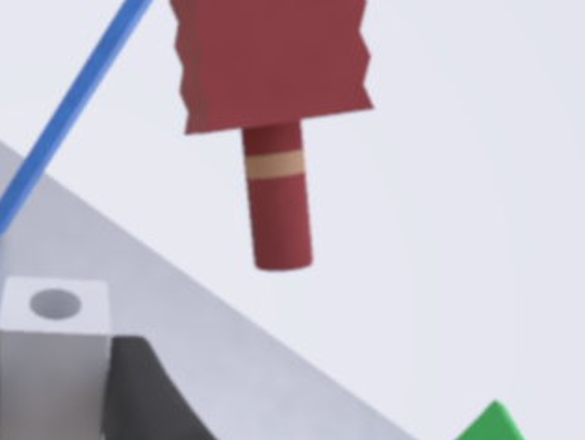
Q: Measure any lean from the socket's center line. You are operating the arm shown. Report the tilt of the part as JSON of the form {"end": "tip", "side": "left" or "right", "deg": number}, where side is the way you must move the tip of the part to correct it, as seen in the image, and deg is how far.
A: {"end": "tip", "side": "left", "deg": 12.5}
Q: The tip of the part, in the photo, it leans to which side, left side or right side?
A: right
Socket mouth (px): (55,303)
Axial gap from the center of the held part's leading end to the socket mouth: 11.1 mm
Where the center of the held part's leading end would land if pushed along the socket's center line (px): (271,341)
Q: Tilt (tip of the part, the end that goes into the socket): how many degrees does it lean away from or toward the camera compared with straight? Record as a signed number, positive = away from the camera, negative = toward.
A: -12.4°
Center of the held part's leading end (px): (283,265)
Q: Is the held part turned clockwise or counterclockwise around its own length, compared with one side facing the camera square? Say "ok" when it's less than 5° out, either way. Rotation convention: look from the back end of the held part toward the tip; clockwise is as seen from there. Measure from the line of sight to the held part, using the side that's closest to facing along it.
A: Counterclockwise
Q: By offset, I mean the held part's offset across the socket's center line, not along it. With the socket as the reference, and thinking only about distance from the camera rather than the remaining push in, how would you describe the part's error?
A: Closer to the camera than the target
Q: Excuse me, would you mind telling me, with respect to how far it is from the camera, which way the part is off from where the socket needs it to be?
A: Too near the camera
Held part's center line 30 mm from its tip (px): (261,27)
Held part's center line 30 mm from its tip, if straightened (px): (322,24)
